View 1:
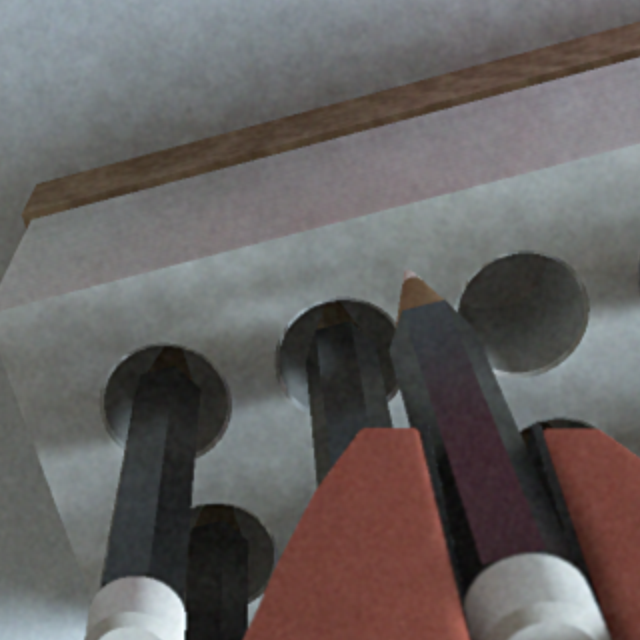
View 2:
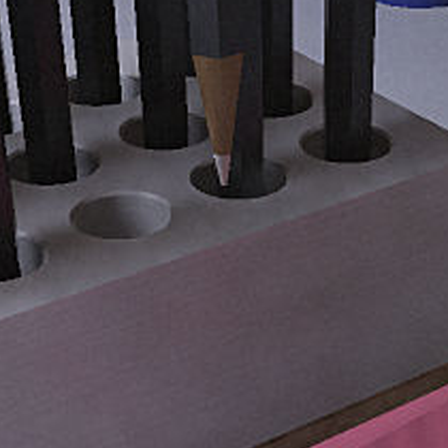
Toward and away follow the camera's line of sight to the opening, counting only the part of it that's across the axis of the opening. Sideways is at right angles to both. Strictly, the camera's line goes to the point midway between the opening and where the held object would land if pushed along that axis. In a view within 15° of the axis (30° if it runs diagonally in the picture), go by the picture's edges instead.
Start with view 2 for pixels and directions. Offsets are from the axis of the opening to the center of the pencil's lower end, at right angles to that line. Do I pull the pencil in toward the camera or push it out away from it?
Push it out away from the camera, 3.2 mm.
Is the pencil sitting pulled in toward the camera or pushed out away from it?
Pulled in toward the camera, 3.2 mm.
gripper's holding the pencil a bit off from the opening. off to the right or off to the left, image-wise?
to the right
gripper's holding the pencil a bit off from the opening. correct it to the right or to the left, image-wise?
to the left
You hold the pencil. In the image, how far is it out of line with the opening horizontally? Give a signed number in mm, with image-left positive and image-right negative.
-17.2 mm
